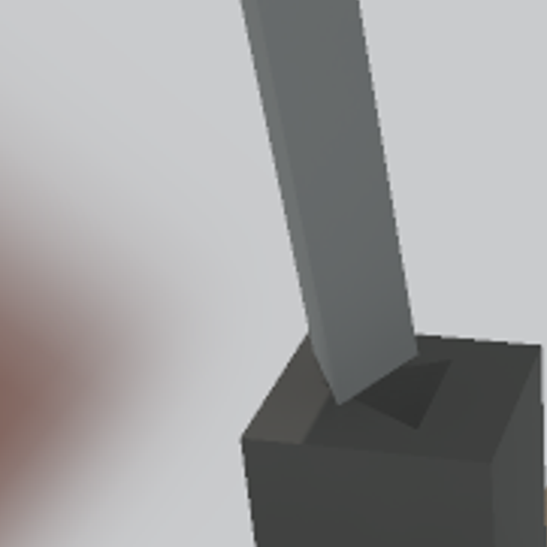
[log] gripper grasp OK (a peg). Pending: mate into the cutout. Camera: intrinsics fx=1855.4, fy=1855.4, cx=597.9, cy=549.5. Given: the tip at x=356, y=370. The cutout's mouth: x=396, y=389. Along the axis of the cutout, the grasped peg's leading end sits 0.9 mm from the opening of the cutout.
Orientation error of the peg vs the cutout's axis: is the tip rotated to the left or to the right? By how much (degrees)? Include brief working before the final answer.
Tip at x=356, y=370
30 mm back along its center line: x=300, y=77
If it were straight, that would be at x=329, y=71
The difference has a component of 29.0 px to the left
At about 11.63 px/mm, that's 29.0 / 11.63 = 2.5 mm
Its back end leans asin(2.5 / 30) = 5° that way, so its tip points to the right
So: right, 5 degrees
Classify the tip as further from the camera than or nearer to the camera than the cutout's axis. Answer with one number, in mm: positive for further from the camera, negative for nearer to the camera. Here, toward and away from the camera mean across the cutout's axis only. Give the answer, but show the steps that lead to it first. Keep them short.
Tip at x=356, y=370, cutout at x=396, y=389
Gap along the axis ≈ 0.9 mm
Pushed straight in, it lands at x=357, y=378
Its miss has a component of 14.7 px further from the camera
Scale that way ≈ 5.32 px/mm
Offset = 14.7 / 5.32 = 2.8 mm
So: 2.8
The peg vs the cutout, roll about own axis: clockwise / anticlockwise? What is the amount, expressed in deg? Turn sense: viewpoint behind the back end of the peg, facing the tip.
clockwise, 29 degrees
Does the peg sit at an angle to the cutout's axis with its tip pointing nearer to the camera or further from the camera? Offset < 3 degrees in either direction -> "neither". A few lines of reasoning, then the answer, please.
Tip at x=356, y=370
30 mm back along its center line: x=300, y=77
If it were straight, that would be at x=329, y=71
The difference has a component of 3.2 px nearer to the camera
At about 4.35 px/mm, that's 3.2 / 4.35 = 0.7 mm
Its back end leans asin(0.7 / 30) = 1° that way, so its tip points further from the camera
So: neither
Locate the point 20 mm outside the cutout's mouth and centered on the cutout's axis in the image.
x=381, y=197
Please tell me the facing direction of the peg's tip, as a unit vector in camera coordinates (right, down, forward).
[0.08, 0.78, 0.61]
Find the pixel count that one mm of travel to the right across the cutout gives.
10.5
